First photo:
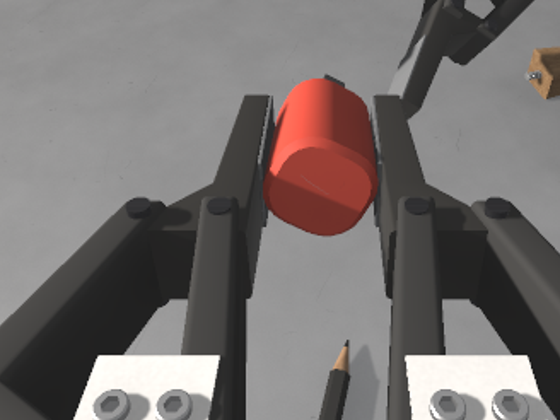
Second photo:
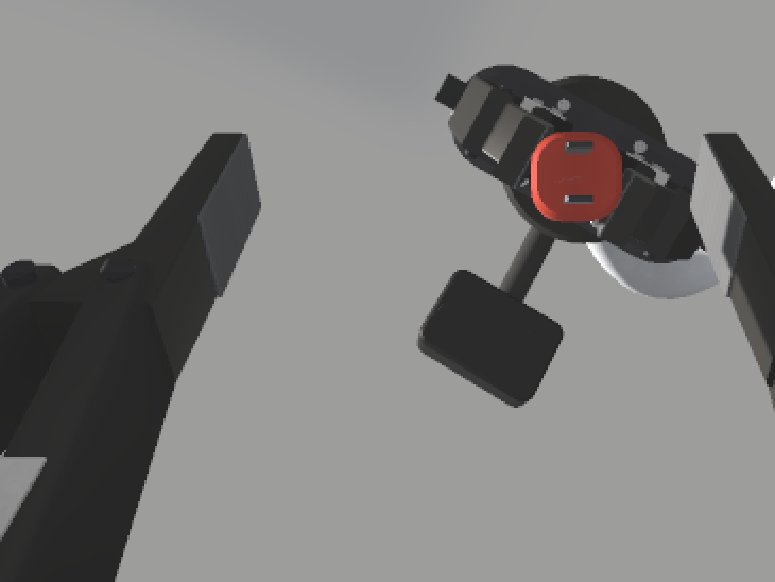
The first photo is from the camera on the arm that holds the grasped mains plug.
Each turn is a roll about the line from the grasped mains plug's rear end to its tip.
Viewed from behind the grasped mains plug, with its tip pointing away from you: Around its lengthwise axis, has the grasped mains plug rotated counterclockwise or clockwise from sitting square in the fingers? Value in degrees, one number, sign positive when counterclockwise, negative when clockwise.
-29
